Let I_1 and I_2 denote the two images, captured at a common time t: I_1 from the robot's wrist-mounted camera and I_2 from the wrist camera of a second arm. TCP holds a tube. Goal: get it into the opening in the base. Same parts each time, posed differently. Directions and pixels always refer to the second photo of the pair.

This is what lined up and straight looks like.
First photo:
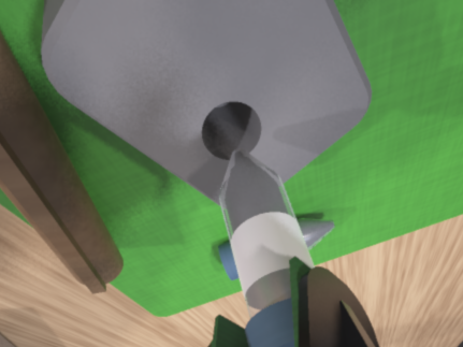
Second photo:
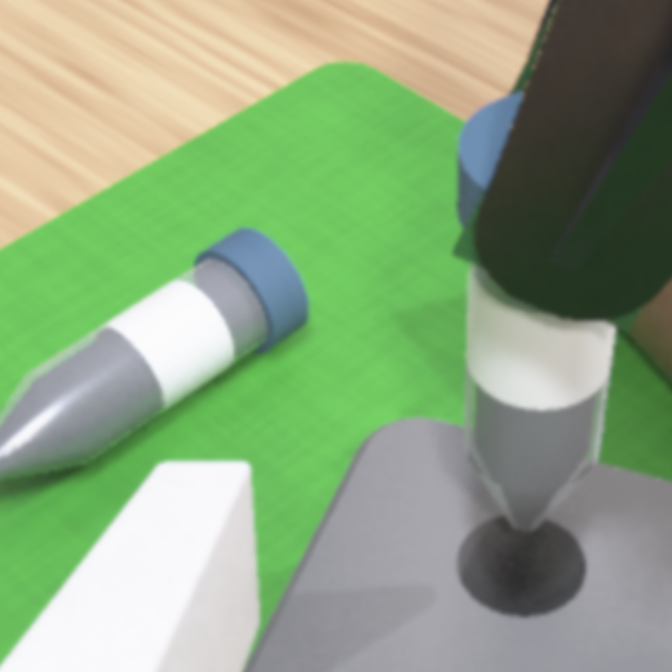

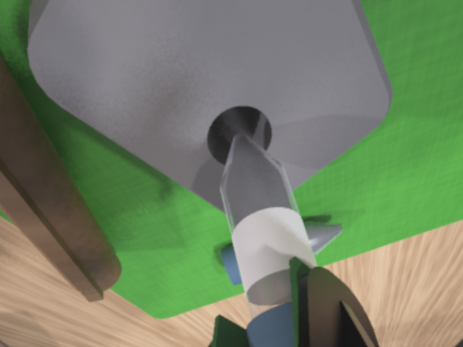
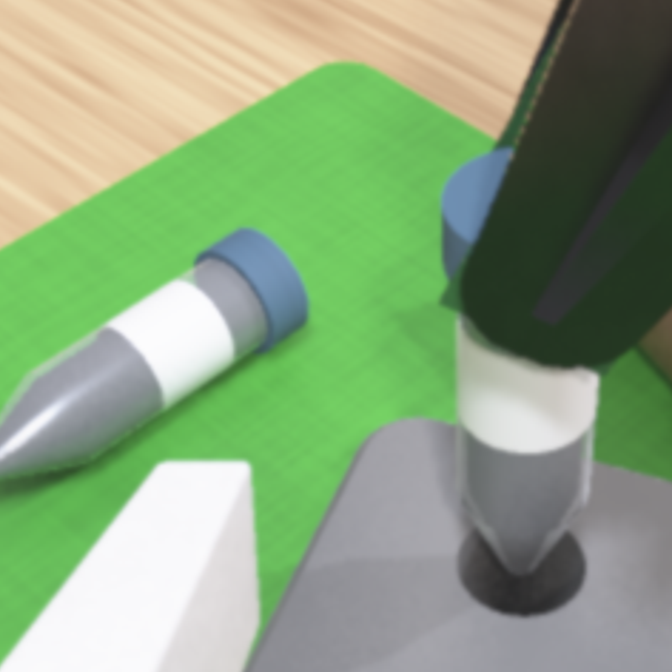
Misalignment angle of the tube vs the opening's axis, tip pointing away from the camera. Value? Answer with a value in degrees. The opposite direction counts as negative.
-3
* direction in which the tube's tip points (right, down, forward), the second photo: [-0.01, 0.72, 0.69]
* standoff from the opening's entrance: 0 mm

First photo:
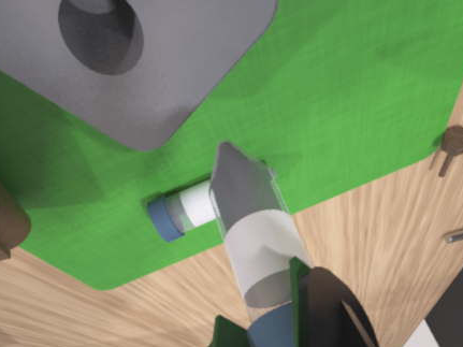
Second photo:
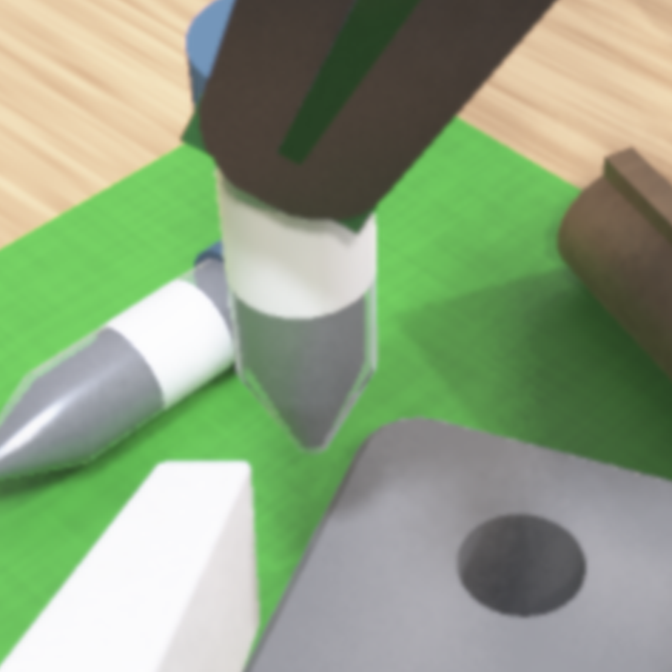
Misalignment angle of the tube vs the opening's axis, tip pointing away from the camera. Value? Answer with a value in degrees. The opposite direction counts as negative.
0
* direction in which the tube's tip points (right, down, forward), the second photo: [-0.03, 0.69, 0.72]
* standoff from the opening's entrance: 23 mm

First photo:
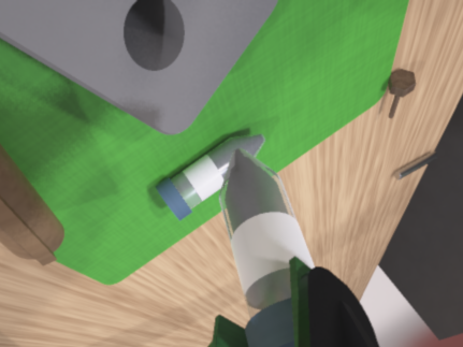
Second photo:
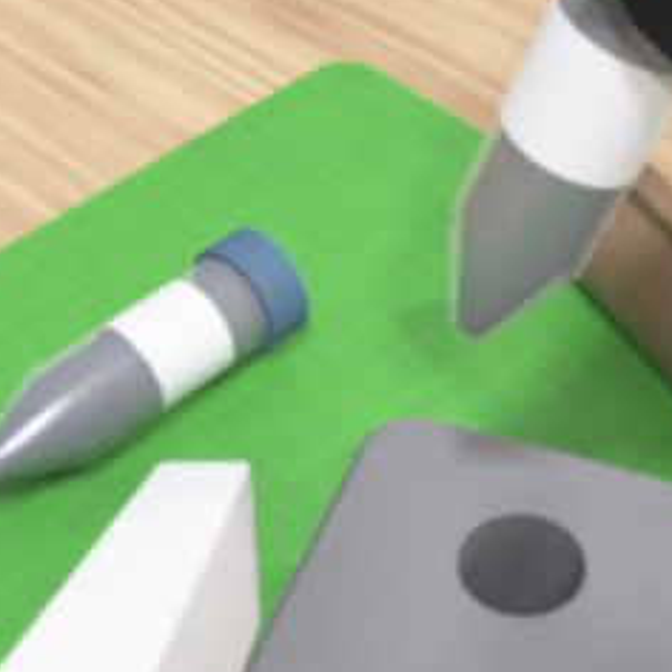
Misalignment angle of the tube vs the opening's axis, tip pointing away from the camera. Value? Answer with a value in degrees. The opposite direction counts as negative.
-5
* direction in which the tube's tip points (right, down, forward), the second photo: [-0.38, 0.69, 0.62]
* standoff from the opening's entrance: 43 mm
